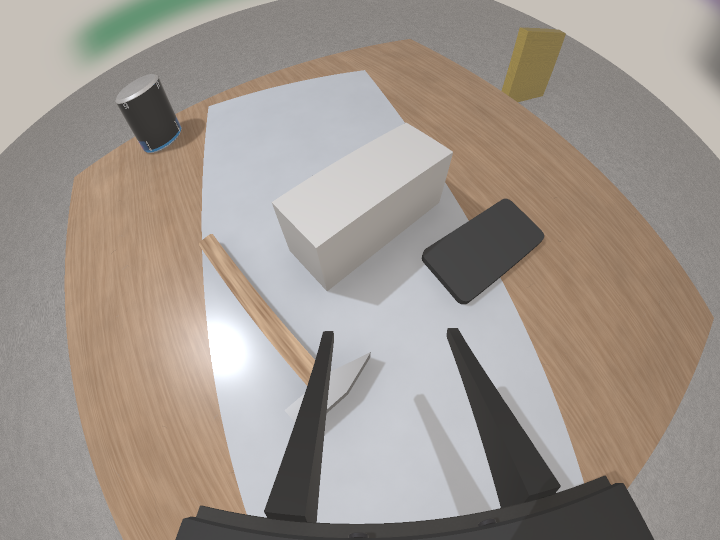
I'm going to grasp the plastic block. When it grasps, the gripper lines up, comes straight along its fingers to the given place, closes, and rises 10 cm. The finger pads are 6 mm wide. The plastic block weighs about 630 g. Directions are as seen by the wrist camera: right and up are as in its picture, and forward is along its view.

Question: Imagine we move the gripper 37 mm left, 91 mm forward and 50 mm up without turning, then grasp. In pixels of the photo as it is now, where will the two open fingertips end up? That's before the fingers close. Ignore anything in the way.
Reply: [298, 251] and [373, 250]

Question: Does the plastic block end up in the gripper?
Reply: No.

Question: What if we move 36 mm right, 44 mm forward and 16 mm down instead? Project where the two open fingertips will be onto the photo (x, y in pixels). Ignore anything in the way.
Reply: [392, 344] and [477, 340]

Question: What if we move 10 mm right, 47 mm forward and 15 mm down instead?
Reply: [354, 342] and [442, 339]

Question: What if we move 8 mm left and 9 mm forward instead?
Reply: [321, 331] and [429, 329]

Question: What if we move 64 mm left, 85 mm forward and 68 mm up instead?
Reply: [265, 230] and [339, 228]
